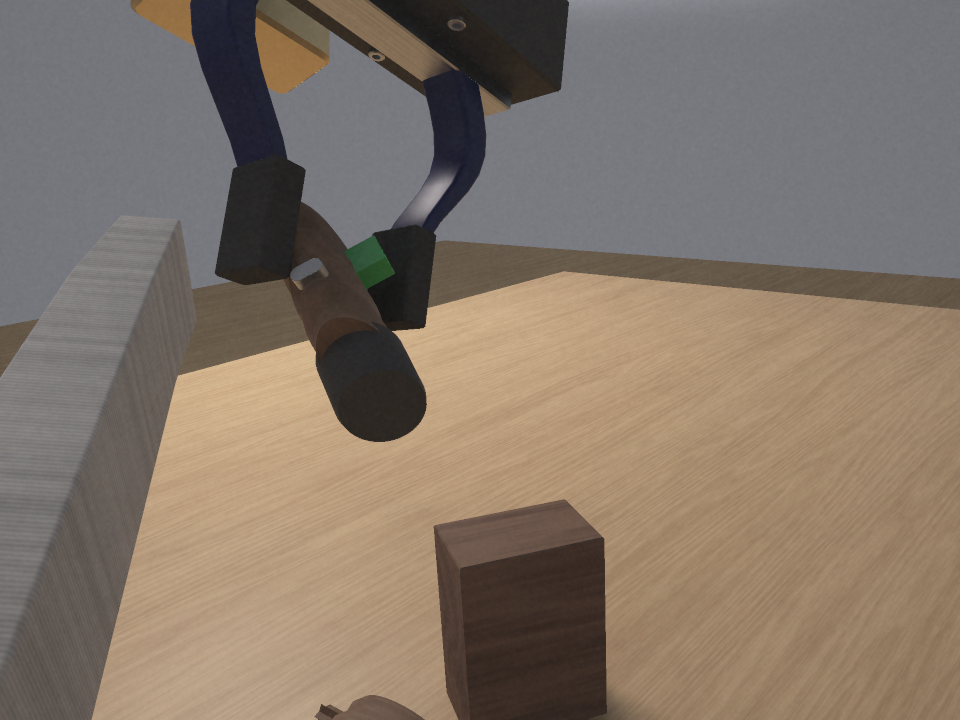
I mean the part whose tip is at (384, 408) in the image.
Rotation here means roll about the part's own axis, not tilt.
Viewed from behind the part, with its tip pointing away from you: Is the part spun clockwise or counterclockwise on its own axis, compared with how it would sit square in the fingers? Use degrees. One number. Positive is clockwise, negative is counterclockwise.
-27.4
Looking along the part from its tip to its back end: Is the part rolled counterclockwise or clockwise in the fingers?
clockwise
